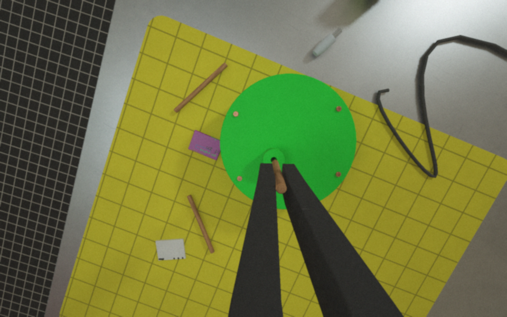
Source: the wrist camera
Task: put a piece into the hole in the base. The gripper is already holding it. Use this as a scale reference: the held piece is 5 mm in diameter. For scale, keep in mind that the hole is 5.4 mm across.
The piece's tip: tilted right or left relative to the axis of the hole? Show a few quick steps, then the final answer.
Tip at [275, 162]
50 mm back along its center line: [278, 177]
If it were straight, that would be at [282, 177]
The difference has a component of 3.4 px left
At about 1.8 px/mm, that's 3.4 / 1.8 = 1.9 mm
Its tail end leans asin(1.9 / 50) = 2° that way, so its tip points right
Final answer: Right
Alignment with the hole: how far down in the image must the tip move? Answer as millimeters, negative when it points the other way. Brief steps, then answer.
Tip at [275, 162], hole at [273, 160]
Gap along the axis ≈ 14.0 mm
Pushed straight in, it lands at [273, 160]
Its miss has a component of 0.0 px up in the image
Scale that way ≈ 1.18 px/mm
Offset = 0.0 / 1.18 = 0.0 mm
Final answer: 0.0
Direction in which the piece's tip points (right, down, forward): [0.06, -0.15, 0.99]
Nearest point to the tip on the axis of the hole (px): [275, 162]
